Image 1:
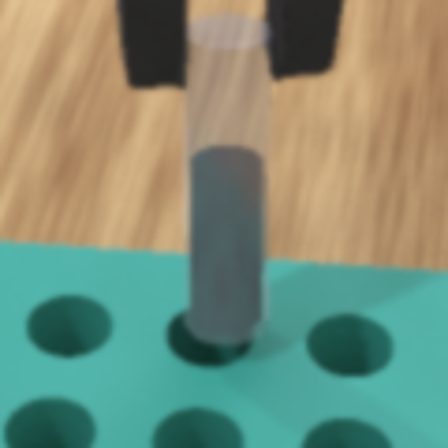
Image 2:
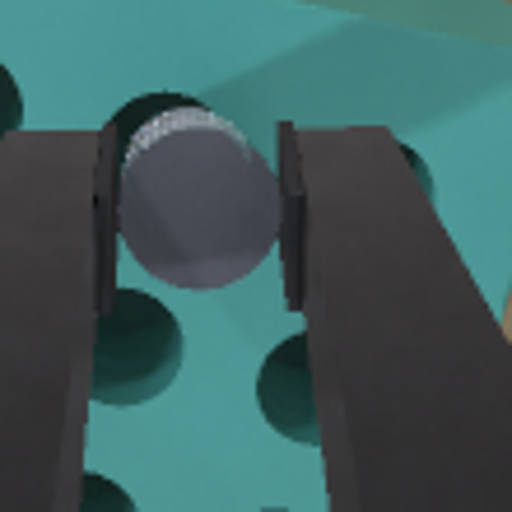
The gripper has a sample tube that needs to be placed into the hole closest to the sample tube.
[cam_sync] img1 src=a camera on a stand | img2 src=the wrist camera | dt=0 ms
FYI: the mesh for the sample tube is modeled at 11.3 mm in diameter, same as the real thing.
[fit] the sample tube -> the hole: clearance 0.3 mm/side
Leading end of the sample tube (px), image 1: (225, 324)
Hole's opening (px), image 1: (209, 335)
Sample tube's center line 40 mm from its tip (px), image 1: (227, 52)
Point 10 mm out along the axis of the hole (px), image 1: (211, 280)
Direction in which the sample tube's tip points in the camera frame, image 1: [0.00, 0.95, 0.32]
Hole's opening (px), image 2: (164, 155)
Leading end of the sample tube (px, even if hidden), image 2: (188, 169)
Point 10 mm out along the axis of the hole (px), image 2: (163, 188)
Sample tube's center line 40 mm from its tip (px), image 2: (198, 205)
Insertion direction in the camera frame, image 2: [0.01, -0.12, 0.99]
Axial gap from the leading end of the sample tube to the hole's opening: 0.0023 m
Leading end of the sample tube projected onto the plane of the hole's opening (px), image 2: (187, 162)
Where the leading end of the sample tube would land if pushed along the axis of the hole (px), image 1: (225, 337)
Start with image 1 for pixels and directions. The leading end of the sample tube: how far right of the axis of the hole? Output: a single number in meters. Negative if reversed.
0.0022
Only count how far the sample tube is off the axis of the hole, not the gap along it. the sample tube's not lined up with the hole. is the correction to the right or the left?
to the left
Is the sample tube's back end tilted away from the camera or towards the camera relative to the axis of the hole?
Away
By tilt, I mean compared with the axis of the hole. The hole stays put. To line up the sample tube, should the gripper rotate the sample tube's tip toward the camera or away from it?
Rotate the tip 13° away from the camera.
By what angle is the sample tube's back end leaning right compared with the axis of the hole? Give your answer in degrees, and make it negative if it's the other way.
-1
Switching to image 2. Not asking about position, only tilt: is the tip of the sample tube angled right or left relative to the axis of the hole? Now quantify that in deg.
Left, 1 degree
